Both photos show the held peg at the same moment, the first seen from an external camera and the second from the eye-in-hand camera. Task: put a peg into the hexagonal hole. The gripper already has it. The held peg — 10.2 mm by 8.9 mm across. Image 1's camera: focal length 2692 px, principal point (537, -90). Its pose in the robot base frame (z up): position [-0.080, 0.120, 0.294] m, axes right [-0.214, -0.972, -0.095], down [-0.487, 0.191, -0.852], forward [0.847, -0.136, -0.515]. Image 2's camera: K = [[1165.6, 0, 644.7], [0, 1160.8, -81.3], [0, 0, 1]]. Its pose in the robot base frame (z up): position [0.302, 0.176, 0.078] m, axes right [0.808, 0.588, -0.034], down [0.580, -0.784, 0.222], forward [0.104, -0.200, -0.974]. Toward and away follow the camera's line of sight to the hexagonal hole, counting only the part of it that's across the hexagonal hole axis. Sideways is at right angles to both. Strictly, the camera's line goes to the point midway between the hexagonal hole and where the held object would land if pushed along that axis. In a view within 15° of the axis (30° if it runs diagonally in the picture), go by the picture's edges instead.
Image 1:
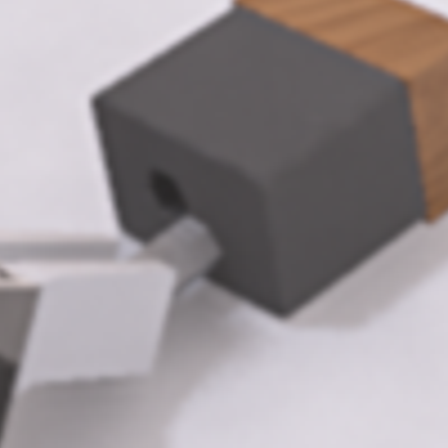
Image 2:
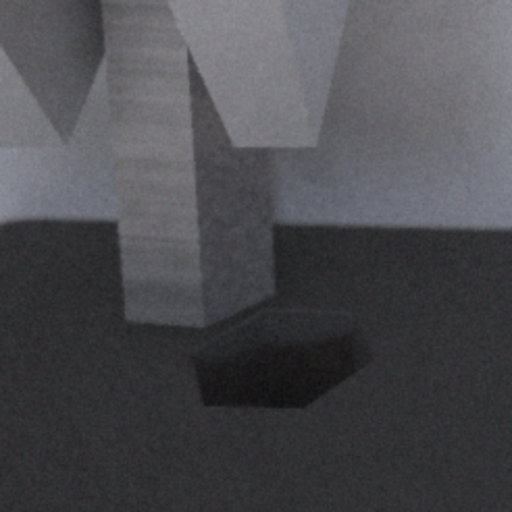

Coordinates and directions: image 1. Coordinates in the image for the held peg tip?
(201, 241)
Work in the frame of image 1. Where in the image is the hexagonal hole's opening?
(167, 195)
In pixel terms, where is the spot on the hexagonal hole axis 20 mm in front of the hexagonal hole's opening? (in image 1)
(79, 254)
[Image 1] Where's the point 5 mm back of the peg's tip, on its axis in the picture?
(179, 257)
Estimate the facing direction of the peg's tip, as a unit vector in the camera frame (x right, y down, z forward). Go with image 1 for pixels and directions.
[0.67, -0.47, 0.58]
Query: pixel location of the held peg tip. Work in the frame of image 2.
(200, 289)
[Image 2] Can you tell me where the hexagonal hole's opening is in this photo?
(282, 354)
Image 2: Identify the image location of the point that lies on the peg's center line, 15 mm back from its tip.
(186, 70)
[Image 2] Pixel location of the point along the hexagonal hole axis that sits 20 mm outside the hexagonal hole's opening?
(259, 37)
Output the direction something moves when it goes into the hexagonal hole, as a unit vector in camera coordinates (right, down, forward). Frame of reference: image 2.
[-0.01, 0.97, 0.22]
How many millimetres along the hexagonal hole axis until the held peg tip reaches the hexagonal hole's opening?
0 mm
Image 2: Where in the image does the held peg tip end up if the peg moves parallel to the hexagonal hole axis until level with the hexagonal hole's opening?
(200, 293)
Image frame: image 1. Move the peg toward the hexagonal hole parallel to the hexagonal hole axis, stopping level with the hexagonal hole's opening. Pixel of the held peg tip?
(202, 240)
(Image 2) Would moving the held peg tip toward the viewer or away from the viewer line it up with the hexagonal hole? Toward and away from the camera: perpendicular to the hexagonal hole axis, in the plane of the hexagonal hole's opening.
toward
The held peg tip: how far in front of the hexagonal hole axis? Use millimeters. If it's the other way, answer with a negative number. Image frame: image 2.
-9
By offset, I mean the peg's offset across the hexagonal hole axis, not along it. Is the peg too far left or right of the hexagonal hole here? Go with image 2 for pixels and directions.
left
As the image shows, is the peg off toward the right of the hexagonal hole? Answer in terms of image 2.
No
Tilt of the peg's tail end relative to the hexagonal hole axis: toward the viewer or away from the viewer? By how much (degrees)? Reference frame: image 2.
away, 2°
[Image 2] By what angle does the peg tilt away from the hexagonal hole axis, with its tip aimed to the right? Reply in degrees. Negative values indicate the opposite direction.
-1
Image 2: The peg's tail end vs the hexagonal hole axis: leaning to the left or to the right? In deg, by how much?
right, 1°
